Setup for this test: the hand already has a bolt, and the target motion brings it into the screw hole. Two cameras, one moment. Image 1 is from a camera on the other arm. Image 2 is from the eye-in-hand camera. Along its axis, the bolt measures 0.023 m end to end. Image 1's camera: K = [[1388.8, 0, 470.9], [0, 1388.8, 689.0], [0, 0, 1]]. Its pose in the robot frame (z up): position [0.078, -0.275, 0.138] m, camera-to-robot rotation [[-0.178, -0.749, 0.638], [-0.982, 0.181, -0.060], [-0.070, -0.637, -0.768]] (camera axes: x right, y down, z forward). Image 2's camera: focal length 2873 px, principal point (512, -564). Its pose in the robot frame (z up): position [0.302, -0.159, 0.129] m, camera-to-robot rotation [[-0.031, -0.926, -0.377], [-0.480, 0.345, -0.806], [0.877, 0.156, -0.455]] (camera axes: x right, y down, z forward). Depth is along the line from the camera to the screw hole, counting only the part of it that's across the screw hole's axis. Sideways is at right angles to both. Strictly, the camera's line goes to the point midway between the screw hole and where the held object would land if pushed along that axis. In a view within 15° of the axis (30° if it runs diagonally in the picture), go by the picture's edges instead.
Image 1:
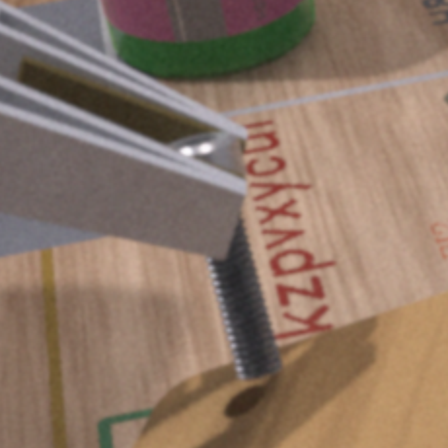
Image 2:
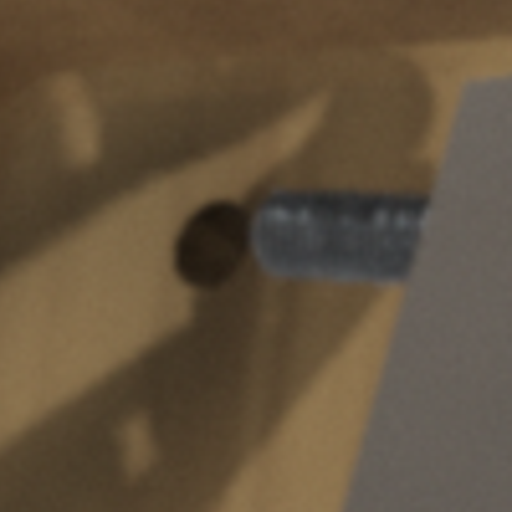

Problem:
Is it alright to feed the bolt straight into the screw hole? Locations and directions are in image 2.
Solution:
Not yet. Tilt the bolt's tail end 20° down in the image and 2° closer to the camera, pivoting on its leading end. Move the bolt 3 mm down in the image and 2 mm closer to the camera. Then guide it straight in.
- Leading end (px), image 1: (260, 372)
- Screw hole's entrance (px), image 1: (244, 401)
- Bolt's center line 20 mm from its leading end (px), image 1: (206, 174)
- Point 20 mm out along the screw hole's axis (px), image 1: (129, 242)
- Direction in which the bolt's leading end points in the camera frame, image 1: [0.18, 0.83, 0.52]
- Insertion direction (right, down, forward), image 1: [0.45, 0.63, 0.64]
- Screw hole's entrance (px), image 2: (212, 244)
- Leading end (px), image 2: (280, 232)
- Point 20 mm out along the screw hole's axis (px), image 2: (427, 382)
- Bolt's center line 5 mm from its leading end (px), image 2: (347, 235)
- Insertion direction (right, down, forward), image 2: [-0.63, -0.14, 0.77]
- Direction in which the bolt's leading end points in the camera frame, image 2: [-0.79, 0.13, 0.60]
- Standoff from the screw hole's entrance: 2 mm
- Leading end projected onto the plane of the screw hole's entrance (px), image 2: (260, 220)
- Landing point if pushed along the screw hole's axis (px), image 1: (271, 387)
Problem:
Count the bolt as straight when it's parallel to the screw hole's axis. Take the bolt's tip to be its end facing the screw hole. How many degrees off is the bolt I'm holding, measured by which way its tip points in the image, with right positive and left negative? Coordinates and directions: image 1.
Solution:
-19°
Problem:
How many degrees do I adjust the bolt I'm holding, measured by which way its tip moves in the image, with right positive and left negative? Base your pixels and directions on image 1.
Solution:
19°
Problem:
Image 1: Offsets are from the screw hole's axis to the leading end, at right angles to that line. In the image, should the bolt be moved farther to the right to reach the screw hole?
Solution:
No
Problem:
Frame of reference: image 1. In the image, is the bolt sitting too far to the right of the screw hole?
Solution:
Yes
